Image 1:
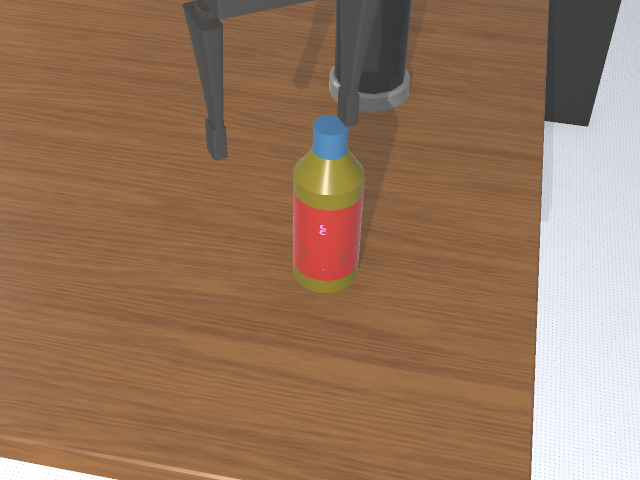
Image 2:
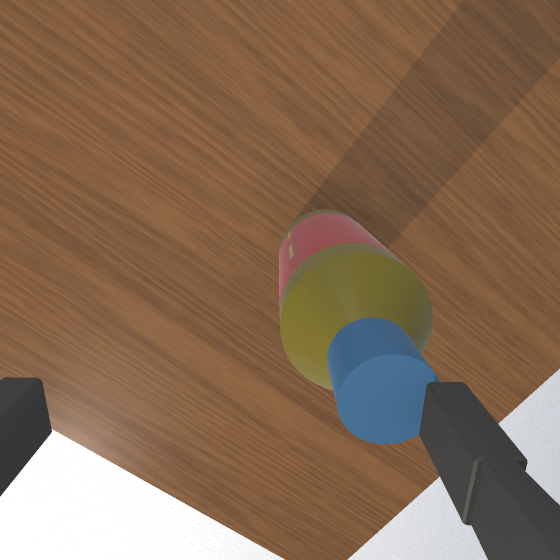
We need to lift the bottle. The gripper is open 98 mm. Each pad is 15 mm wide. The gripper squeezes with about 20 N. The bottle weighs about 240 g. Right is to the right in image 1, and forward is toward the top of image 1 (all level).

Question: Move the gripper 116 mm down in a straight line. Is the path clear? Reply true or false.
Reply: false
